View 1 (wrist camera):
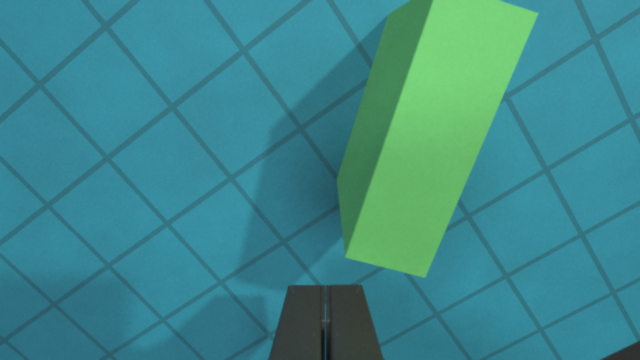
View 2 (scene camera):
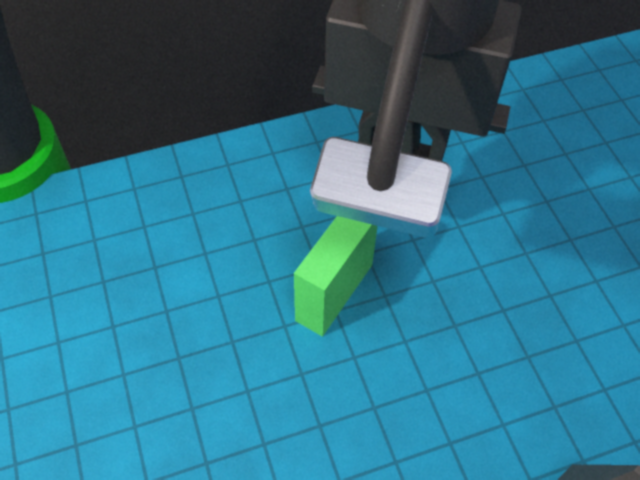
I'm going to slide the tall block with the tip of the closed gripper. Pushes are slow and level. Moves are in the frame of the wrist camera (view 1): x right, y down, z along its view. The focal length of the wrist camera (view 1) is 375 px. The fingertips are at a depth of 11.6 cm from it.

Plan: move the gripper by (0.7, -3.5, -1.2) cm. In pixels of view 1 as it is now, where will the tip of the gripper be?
(350, 207)

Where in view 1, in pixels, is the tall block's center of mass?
(403, 124)

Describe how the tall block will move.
It slides, and turns clockwise by about 5° (seen from above).

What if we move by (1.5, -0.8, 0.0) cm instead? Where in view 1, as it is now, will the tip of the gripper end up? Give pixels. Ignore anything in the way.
(372, 289)

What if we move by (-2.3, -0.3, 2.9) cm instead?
(265, 281)

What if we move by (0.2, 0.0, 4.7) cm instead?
(329, 277)
